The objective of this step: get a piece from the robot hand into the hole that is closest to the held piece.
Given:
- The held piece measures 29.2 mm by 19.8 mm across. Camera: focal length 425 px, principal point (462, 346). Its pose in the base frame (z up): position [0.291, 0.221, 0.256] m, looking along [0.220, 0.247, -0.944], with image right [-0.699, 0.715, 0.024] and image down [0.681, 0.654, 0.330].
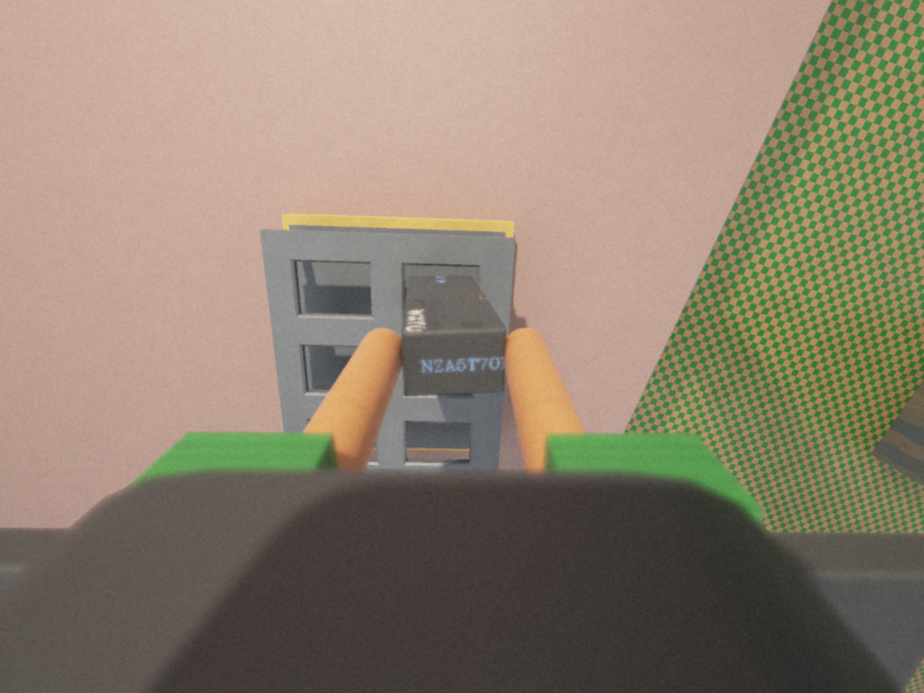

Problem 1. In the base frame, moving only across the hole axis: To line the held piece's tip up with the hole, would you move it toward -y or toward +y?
-y

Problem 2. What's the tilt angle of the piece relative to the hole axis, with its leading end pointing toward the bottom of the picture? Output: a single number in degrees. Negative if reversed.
0
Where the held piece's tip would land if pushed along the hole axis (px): (440, 295)

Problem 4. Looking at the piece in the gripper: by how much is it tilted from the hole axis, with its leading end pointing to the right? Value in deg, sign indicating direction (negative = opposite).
-4

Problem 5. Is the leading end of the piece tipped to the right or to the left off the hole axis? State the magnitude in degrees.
4° left
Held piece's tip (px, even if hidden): (440, 296)

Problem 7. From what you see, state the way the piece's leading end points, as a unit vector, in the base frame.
[0.05, -0.05, -1.00]
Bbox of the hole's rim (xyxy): [403, 265, 478, 320]

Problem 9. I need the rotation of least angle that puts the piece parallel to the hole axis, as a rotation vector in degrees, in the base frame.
[3, 3, 0]
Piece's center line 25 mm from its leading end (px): (443, 309)

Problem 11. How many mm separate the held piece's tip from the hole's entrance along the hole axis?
Can't tell exactly when looking along the axis: probably 0 to 13 mm. A look from the side would help.
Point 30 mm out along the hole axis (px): (439, 308)

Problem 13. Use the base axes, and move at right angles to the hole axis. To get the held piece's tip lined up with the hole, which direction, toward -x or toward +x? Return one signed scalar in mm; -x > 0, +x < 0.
0.8
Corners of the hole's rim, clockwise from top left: (403, 265), (478, 267), (476, 320), (404, 318)

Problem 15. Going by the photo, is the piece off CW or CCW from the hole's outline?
It's off 2° CCW.
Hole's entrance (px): (440, 293)

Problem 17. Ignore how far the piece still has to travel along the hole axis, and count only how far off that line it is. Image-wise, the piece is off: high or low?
Low

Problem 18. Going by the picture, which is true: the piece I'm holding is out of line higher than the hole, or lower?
lower
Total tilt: 4°
